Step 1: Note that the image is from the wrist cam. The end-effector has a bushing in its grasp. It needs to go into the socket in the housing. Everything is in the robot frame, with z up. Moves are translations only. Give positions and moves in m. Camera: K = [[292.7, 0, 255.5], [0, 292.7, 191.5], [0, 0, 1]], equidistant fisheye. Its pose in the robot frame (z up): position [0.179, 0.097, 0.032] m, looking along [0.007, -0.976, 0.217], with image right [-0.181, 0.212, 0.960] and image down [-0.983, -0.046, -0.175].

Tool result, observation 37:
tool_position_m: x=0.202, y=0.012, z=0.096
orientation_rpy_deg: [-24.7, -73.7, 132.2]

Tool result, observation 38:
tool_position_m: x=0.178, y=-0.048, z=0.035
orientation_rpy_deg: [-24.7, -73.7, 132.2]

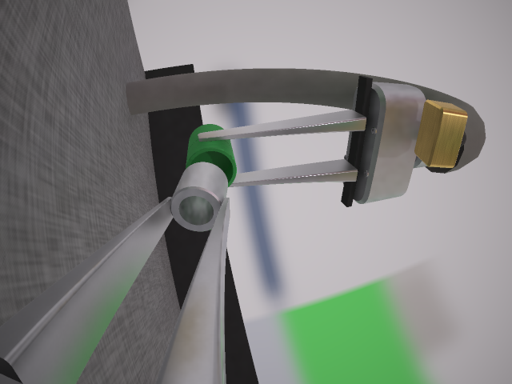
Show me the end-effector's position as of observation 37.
x=0.202, y=0.012, z=0.096

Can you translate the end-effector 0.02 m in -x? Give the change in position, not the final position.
x=-0.020, y=0.000, z=0.000
